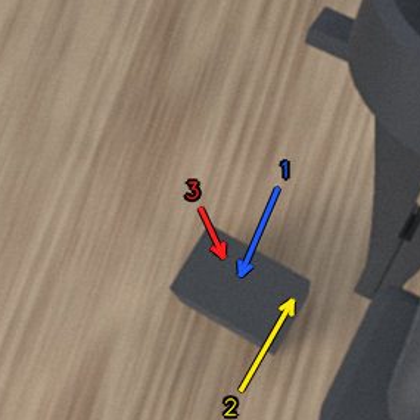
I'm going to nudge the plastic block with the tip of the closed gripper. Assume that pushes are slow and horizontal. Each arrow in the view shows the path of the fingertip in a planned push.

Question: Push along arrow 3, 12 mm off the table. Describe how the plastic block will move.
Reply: It slides along with almost no turn.

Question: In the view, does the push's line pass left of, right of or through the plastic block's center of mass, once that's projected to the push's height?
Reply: Through it

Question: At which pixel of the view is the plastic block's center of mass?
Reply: (242, 292)

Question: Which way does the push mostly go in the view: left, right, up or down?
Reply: down

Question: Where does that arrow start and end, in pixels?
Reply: From (200, 209) to (223, 256)
